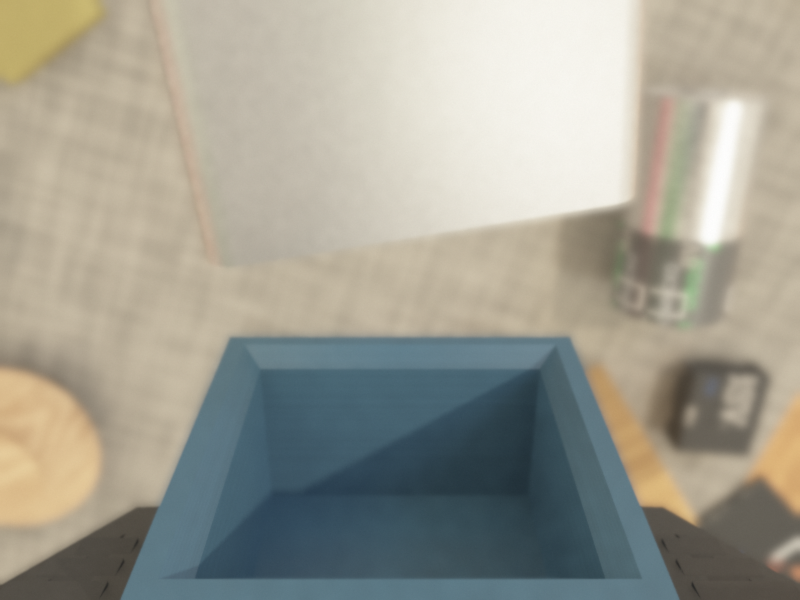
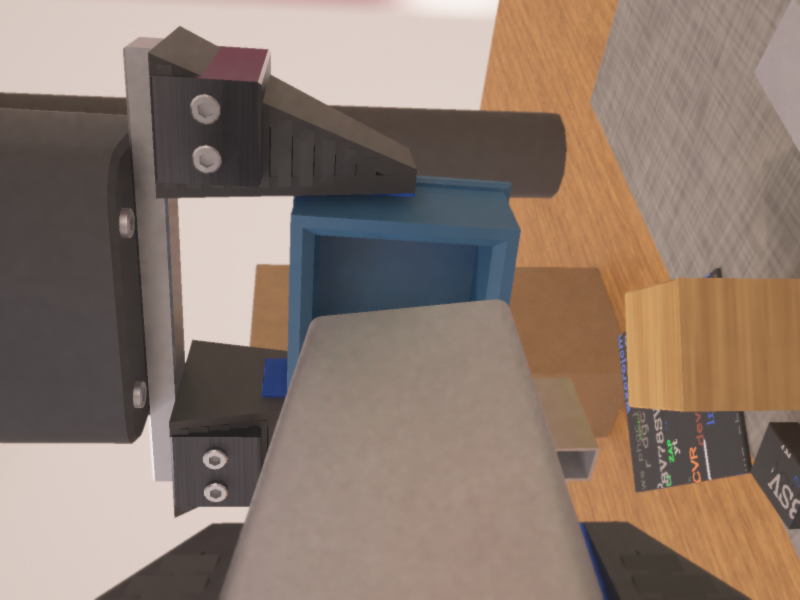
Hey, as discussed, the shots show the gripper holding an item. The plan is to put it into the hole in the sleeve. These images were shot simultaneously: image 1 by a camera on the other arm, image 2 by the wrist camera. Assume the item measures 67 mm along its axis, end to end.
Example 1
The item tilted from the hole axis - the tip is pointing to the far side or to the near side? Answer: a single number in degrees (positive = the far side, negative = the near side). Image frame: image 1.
3

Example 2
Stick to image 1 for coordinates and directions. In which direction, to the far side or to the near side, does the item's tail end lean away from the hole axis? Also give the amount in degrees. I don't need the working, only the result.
3° to the near side

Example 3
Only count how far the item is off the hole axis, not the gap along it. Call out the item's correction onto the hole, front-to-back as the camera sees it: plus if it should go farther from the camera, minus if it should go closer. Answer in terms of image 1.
-2 mm

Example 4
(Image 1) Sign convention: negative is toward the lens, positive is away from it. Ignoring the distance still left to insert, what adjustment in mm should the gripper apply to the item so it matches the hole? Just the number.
-2

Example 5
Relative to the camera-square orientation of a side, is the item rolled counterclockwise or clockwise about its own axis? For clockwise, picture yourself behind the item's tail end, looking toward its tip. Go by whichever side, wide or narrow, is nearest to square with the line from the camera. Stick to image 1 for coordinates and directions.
Counterclockwise

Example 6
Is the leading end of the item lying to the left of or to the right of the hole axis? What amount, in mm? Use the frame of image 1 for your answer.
1 mm left

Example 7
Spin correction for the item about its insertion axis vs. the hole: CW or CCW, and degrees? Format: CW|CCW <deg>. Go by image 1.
CW 11
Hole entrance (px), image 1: (399, 436)
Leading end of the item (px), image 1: (392, 165)
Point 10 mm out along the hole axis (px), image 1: (399, 342)
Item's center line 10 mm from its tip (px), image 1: (380, 40)
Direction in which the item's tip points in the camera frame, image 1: [0.09, 0.87, 0.48]
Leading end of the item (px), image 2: (417, 398)
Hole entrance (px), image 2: (397, 325)
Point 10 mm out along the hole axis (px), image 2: (399, 352)
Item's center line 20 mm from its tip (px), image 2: (418, 470)
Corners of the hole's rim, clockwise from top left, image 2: (313, 239), (494, 250), (473, 402), (308, 393)
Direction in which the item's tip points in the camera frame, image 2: [0.02, -0.35, 0.94]
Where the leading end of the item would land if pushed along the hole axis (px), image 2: (411, 322)
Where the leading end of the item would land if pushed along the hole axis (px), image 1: (393, 421)
